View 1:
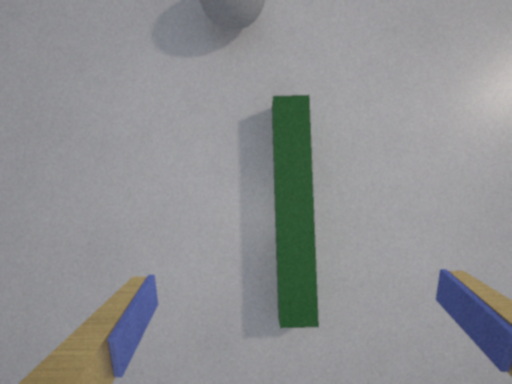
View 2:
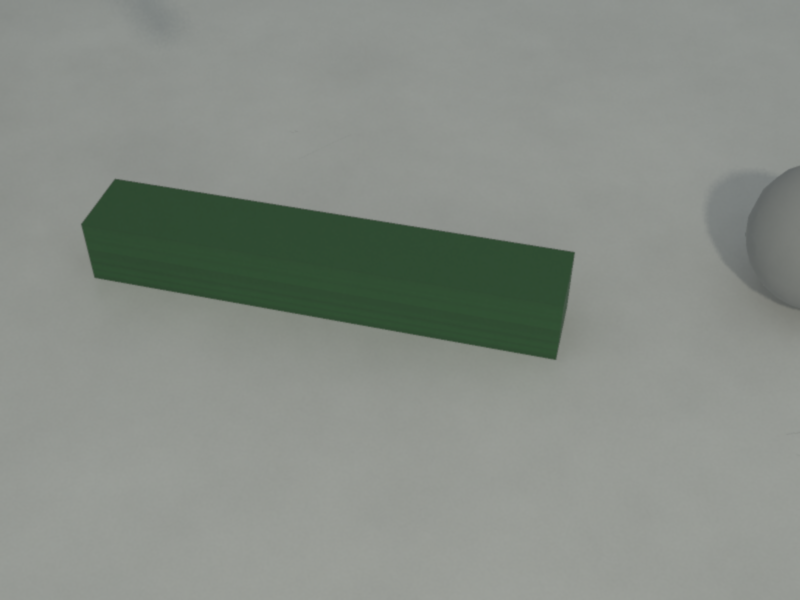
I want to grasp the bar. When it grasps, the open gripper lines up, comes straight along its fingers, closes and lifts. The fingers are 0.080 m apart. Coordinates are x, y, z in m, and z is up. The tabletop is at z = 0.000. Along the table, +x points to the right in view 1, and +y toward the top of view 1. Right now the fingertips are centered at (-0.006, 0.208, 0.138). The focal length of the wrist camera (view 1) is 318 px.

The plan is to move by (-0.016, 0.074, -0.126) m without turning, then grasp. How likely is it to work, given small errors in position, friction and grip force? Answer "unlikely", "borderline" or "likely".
borderline
